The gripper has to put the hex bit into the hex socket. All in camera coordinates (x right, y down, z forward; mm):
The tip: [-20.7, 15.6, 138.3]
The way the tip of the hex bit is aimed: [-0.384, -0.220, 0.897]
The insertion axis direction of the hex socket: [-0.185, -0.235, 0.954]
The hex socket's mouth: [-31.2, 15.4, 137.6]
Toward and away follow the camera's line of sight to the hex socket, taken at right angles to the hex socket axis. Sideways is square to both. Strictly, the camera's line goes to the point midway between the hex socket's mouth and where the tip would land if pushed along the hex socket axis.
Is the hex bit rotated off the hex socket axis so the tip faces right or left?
Left
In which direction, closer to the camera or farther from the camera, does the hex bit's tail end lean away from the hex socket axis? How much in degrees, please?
0 degrees
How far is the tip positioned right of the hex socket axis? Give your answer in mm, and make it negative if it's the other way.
+10.4
